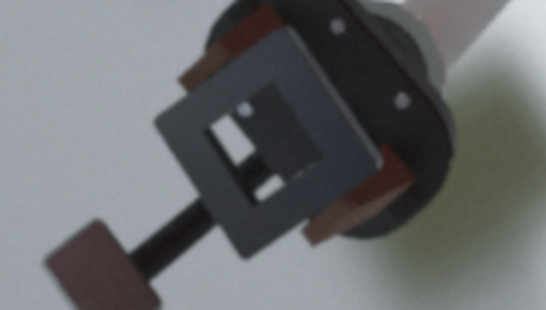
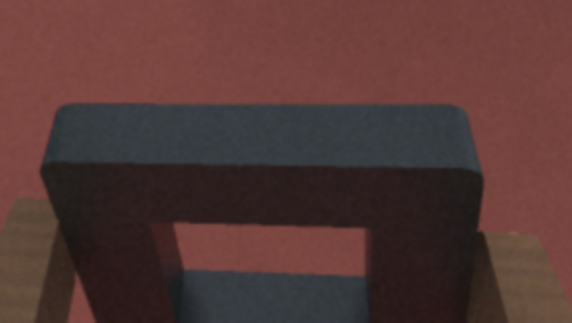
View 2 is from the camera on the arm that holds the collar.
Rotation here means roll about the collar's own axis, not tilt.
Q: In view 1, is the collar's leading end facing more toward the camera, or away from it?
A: Toward
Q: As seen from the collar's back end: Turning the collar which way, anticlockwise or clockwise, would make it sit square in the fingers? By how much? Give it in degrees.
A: Clockwise, 6°
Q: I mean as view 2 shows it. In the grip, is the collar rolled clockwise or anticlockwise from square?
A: Anticlockwise
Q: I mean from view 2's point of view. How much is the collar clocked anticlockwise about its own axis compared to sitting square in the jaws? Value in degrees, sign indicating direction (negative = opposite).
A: 6
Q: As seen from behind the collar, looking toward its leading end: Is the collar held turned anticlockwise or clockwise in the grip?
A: Anticlockwise
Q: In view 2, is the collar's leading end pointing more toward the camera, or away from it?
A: Away
